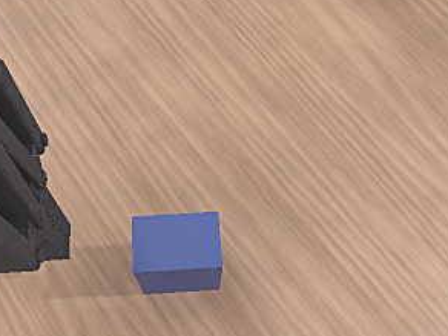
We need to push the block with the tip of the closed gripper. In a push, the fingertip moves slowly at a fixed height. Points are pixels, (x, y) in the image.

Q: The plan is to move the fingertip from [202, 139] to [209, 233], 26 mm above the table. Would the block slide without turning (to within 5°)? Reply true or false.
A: false
